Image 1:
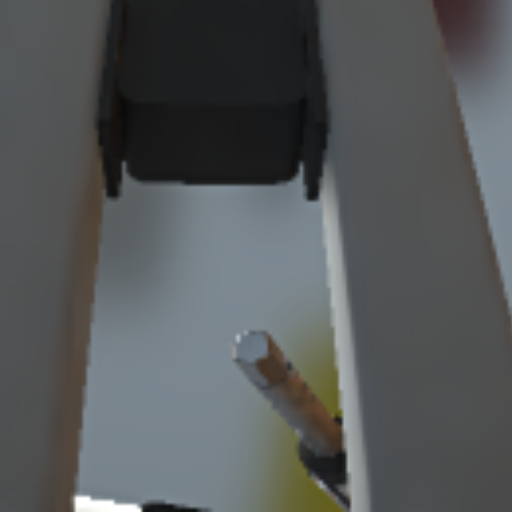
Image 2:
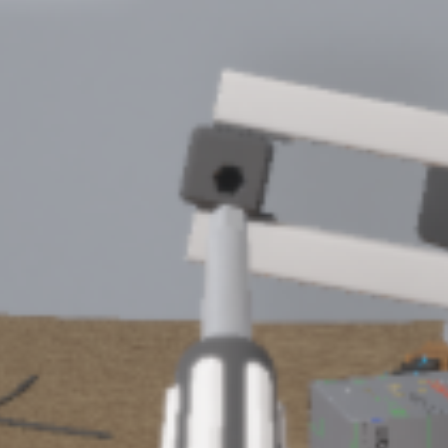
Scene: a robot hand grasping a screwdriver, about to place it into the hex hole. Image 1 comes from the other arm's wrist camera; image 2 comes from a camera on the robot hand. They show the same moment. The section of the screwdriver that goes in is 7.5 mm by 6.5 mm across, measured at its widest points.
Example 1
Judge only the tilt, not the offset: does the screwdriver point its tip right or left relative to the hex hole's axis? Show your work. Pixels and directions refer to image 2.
Tip at [228, 221]
50 mm back along its center line: [226, 372]
If it were straight, that would be at [240, 258]
The difference has a component of 13.9 px left
At about 7.23 px/mm, that's 13.9 / 7.23 = 1.9 mm
Its back end leans asin(1.9 / 50) = 2° that way, so its tip points right
Answer: Right
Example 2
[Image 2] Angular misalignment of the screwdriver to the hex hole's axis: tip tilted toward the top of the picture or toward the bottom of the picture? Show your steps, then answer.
Tip at [228, 221]
50 mm back along its center line: [226, 372]
If it were straight, that would be at [240, 258]
The difference has a component of 117.8 px toward the bottom of the picture
At about 7.03 px/mm, that's 117.8 / 7.03 = 16.8 mm
Its back end leans asin(16.8 / 50) = 20° that way, so its tip points toward the top of the picture
Answer: Up
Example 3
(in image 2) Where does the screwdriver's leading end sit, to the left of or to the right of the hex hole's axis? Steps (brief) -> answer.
Tip at [228, 221], hex hole at [229, 180]
Gap along the axis ≈ 61.6 mm
Pushed straight in, it lands at [220, 195]
Its miss has a component of 9.4 px left
Scale that way ≈ 4.1 px/mm
Offset = 9.4 / 4.1 = 2.3 mm
Answer: Left
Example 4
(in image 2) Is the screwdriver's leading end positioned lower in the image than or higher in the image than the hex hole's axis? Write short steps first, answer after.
Tip at [228, 221], hex hole at [229, 180]
Gap along the axis ≈ 61.6 mm
Pushed straight in, it lands at [220, 195]
Its miss has a component of 14.5 px toward the bottom of the picture
Scale that way ≈ 4.08 px/mm
Offset = 14.5 / 4.08 = 3.6 mm
Answer: Lower
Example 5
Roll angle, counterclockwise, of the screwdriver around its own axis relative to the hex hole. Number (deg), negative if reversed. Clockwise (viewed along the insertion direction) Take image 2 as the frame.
-6
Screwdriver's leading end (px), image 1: [250, 346]
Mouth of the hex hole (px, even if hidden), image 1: [231, 132]
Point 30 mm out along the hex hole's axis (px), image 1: [228, 261]
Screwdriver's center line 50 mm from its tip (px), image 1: [330, 443]
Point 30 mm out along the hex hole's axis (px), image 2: [234, 189]
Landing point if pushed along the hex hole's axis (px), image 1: [264, 122]
